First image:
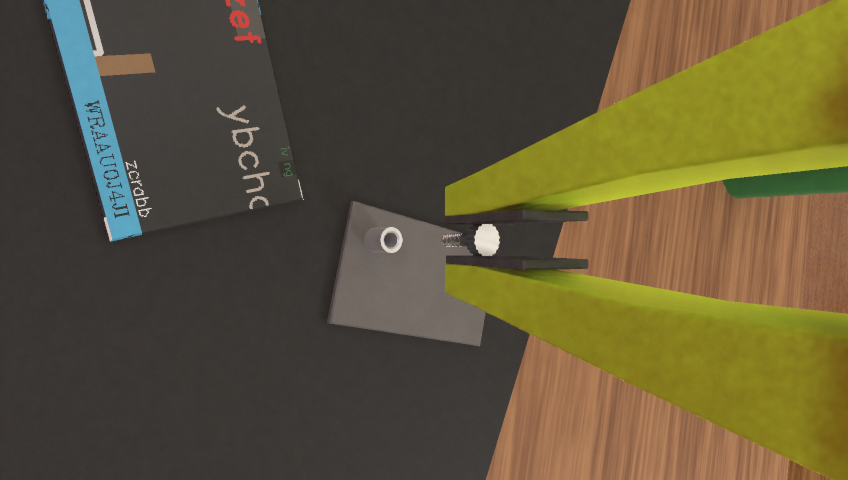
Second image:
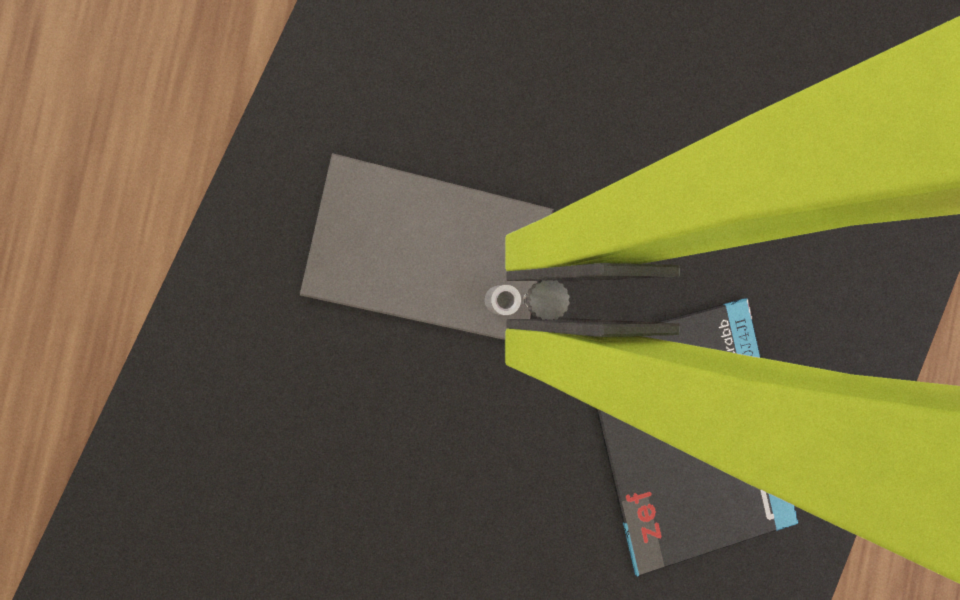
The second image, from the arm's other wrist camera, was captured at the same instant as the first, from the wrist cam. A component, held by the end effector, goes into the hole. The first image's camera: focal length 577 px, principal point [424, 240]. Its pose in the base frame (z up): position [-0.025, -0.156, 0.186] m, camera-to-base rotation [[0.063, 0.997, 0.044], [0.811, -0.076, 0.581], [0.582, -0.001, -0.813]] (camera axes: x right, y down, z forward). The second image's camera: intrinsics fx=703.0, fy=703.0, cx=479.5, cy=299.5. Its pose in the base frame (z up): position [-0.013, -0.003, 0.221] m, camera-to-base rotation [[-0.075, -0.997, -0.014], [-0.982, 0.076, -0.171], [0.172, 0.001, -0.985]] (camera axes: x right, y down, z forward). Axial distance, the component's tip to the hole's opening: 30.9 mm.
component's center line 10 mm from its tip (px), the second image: [540, 300]
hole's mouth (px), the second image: [506, 299]
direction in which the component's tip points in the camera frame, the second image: [-0.17, 0.00, 0.99]
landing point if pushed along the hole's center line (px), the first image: [392, 240]
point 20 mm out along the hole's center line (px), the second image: [521, 300]
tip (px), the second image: [530, 300]
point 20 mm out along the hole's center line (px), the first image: [424, 239]
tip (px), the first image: [446, 239]
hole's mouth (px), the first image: [391, 240]

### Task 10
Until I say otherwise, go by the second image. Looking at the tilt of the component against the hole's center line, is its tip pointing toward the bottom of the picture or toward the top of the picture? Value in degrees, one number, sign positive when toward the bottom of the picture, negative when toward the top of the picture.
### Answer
0.0

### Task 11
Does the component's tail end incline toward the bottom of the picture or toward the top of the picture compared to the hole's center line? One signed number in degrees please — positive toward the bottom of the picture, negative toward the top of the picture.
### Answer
0.0
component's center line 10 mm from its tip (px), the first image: [467, 239]
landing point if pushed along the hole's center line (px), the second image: [505, 299]
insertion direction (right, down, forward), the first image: [-0.58, 0.00, 0.81]
